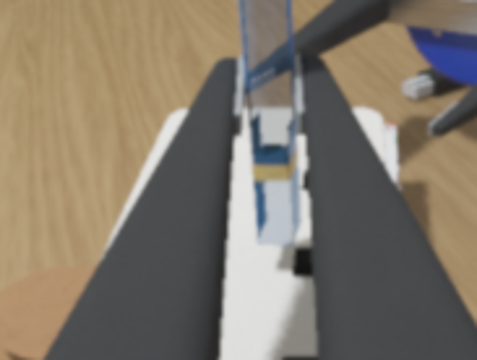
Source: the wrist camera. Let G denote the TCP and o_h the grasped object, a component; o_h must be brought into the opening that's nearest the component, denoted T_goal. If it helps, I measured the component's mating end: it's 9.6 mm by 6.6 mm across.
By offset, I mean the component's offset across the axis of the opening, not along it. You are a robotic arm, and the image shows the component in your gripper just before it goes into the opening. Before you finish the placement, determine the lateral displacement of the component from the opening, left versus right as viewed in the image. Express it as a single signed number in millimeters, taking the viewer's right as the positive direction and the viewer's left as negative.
-6.0 mm

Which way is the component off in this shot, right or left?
It's off to the left.

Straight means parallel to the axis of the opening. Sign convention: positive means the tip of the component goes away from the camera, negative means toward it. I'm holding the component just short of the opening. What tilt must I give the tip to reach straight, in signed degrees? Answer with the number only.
3

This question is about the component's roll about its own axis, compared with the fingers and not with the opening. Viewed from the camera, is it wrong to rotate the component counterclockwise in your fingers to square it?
No

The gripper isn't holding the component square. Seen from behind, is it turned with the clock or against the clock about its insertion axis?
It's turned with the clock.
